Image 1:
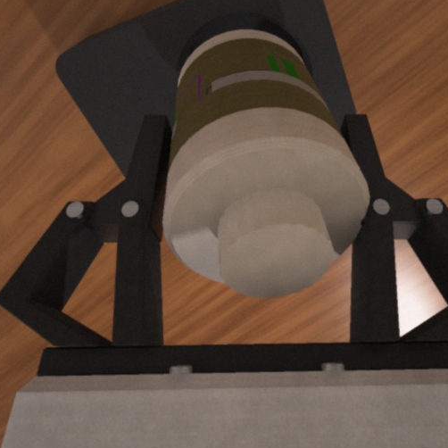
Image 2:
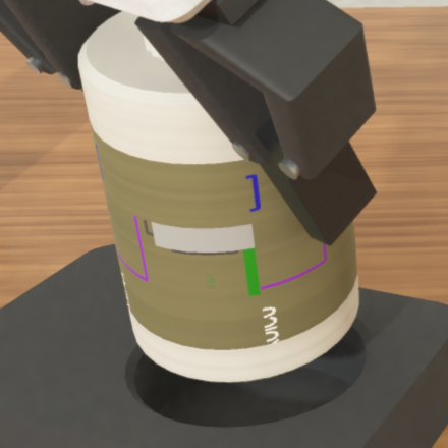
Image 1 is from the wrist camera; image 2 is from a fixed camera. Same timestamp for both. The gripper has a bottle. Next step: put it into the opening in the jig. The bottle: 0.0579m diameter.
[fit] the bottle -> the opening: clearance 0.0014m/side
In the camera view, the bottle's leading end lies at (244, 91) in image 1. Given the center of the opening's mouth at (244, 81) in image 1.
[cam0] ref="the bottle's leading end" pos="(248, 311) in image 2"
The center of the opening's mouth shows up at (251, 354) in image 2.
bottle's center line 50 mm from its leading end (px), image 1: (257, 161)
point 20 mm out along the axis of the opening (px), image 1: (243, 98)
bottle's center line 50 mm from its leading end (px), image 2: (226, 147)
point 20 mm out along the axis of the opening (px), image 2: (244, 288)
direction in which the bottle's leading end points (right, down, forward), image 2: [-0.01, 0.85, 0.53]
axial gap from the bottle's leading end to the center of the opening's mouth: 13.0 mm
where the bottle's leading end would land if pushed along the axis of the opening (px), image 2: (252, 353)
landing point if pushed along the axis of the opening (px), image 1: (244, 80)

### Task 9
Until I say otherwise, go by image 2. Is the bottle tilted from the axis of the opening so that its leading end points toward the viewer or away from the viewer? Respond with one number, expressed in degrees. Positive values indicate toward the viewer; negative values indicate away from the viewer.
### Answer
-9.0

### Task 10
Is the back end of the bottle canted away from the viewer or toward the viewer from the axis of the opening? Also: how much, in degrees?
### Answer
toward, 9.0°

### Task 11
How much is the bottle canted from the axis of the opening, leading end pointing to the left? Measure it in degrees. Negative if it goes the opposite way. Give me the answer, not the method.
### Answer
-1.5

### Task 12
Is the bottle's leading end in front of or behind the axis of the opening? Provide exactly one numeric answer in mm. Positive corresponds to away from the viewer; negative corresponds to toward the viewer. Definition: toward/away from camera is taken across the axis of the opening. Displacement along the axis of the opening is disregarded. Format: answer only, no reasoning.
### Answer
+0.2
